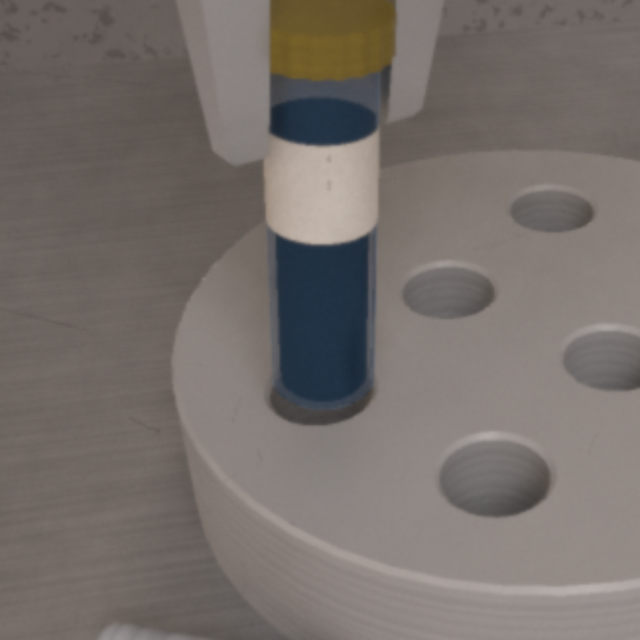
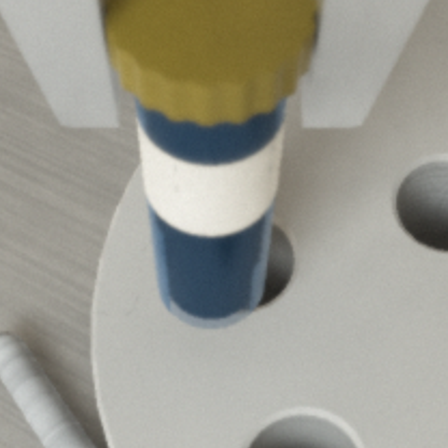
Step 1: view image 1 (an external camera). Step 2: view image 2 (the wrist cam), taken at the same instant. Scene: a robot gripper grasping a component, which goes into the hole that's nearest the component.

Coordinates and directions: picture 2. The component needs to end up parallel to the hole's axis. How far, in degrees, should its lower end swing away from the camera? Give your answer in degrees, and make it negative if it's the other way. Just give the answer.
-1

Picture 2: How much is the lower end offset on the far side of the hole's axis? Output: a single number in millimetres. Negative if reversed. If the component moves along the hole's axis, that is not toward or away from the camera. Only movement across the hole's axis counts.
-8.0

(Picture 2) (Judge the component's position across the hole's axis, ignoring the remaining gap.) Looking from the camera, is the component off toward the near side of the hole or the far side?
Near side

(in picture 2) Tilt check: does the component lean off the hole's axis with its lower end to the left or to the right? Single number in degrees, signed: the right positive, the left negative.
-5

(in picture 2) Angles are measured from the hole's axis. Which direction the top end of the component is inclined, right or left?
It is inclined to the right.
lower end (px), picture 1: (323, 382)
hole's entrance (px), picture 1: (321, 388)
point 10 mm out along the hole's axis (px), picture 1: (316, 346)
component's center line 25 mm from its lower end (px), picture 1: (322, 261)
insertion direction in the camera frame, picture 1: [0.00, 0.80, 0.60]
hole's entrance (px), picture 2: (240, 258)
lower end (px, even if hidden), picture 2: (210, 281)
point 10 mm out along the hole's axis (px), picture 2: (237, 232)
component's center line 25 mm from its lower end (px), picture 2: (210, 207)
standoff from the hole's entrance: 9.3 mm
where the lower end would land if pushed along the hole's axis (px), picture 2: (215, 304)
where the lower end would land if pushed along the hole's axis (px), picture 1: (328, 421)

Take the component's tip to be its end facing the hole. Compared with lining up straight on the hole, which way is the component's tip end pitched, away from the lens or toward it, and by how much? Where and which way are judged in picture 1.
Toward the lens, 2°

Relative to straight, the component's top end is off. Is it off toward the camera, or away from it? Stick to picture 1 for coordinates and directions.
away
